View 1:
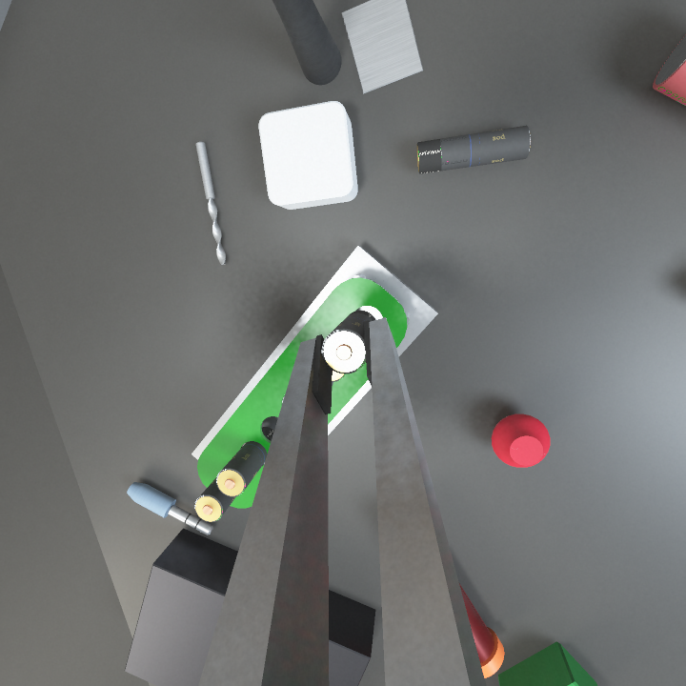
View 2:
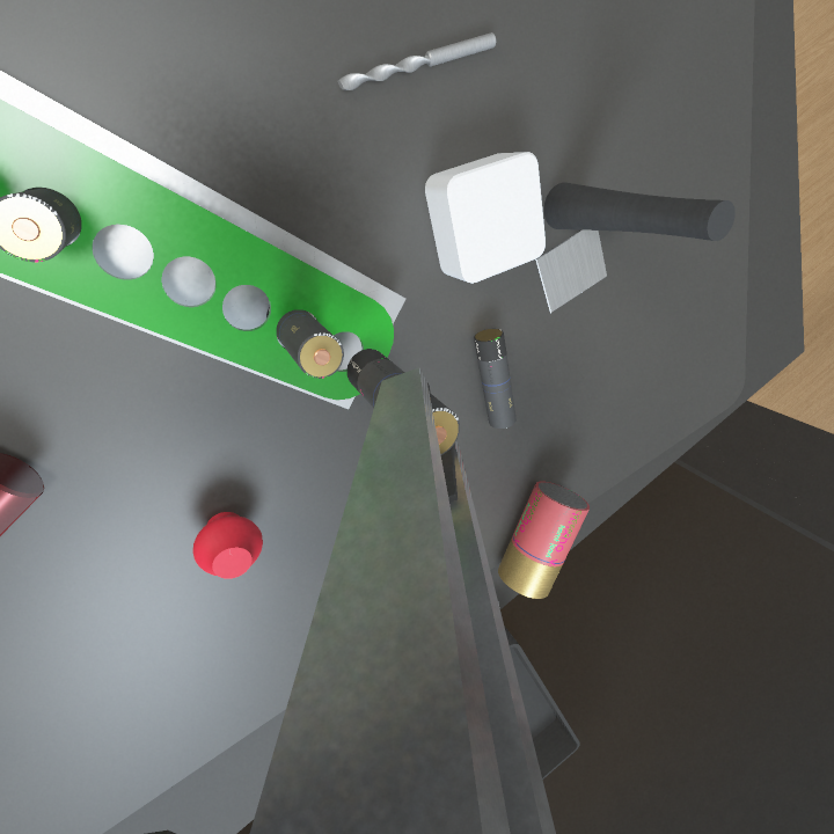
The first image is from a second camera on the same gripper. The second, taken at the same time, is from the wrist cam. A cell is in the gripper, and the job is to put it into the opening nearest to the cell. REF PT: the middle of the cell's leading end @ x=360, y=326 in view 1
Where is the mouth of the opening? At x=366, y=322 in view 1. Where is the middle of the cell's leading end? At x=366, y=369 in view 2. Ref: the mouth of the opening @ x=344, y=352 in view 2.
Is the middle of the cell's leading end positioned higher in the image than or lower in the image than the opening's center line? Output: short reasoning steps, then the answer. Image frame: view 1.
Leading end at x=360, y=326, opening at x=366, y=322
Gap along the axis ≈ 21.5 mm
Pushed straight in, it lands at x=366, y=319
Its miss has a component of 2.2 px up in the image
Scale that way ≈ 2.11 px/mm
Offset = 2.2 / 2.11 = 1.0 mm
Final answer: higher
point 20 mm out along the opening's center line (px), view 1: x=362, y=328
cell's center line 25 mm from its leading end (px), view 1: x=353, y=337
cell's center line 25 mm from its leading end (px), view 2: x=397, y=397
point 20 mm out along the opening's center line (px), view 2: x=362, y=369
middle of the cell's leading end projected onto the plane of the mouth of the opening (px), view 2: x=346, y=350

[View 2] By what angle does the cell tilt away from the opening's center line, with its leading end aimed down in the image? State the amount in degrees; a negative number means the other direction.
-1

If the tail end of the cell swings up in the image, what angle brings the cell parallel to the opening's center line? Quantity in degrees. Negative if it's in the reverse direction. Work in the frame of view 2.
1
